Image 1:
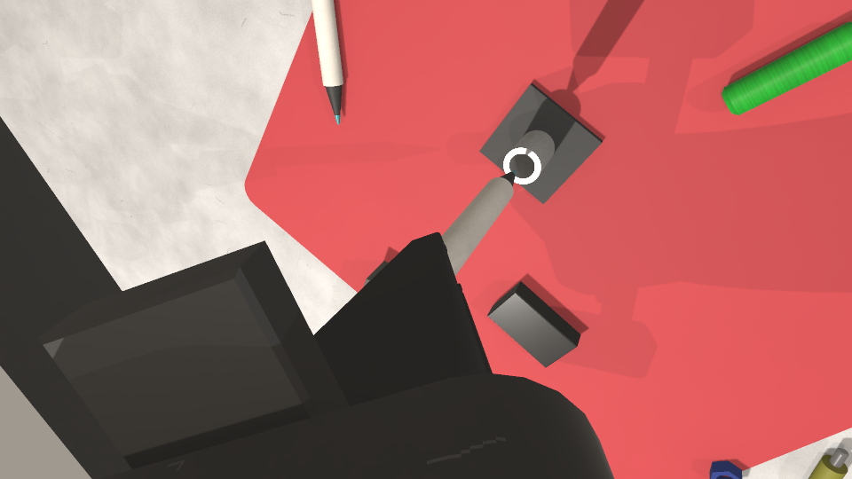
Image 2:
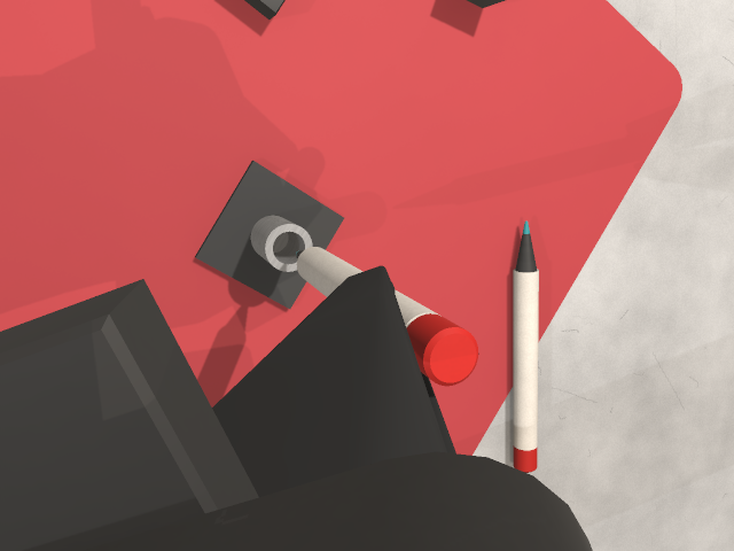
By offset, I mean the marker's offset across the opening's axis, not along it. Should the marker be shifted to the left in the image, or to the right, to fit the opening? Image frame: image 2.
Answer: It should be shifted to the left.
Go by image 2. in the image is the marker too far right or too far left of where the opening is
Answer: too far right
